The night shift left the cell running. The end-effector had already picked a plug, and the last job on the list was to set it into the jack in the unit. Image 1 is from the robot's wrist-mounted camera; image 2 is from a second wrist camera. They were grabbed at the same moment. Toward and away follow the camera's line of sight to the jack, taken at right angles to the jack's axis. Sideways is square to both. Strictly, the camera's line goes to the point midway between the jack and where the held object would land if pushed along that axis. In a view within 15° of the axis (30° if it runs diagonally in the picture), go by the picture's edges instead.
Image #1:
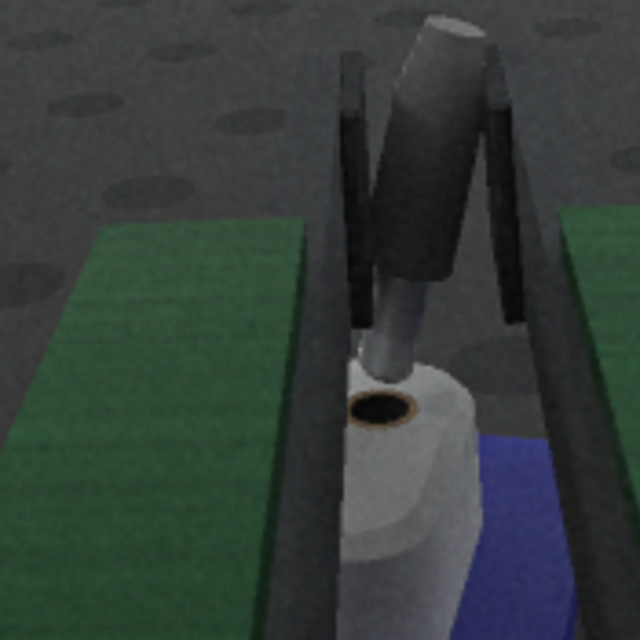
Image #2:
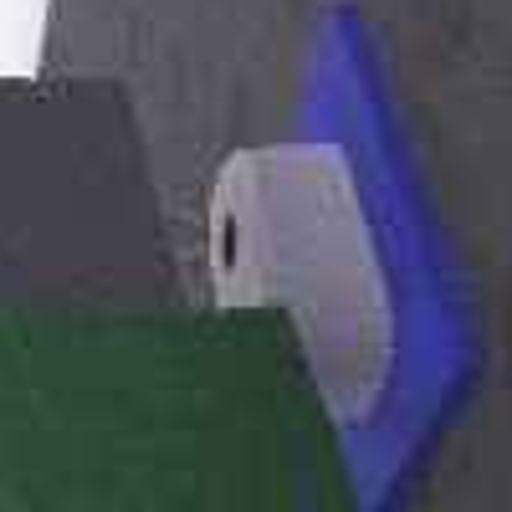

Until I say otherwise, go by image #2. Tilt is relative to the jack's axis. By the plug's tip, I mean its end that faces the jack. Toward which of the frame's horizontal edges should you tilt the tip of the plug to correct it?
Toward the top edge
